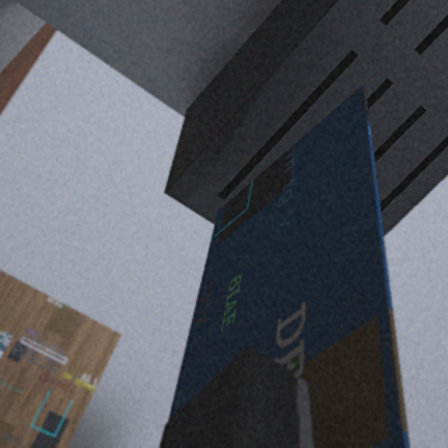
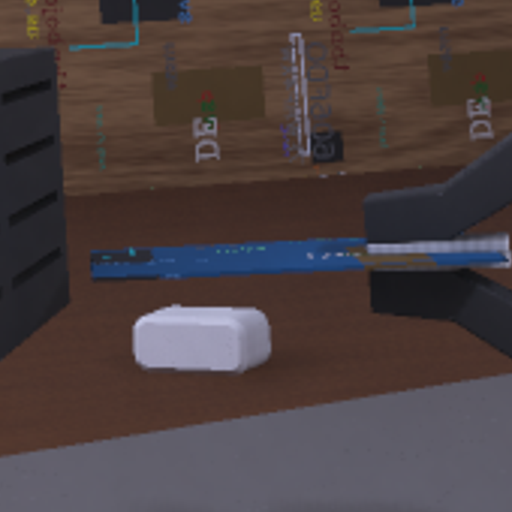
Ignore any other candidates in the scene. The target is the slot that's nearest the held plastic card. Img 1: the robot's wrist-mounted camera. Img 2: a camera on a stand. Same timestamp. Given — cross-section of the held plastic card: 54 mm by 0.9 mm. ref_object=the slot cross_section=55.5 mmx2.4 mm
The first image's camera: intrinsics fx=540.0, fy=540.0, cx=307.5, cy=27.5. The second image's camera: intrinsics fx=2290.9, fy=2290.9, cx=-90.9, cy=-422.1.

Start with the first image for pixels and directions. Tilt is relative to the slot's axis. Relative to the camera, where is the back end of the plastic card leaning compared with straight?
Away from the camera
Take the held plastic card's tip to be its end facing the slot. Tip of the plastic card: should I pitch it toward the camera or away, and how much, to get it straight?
Away, 7.7°
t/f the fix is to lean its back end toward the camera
true
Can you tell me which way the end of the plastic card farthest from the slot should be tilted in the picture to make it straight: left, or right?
Right
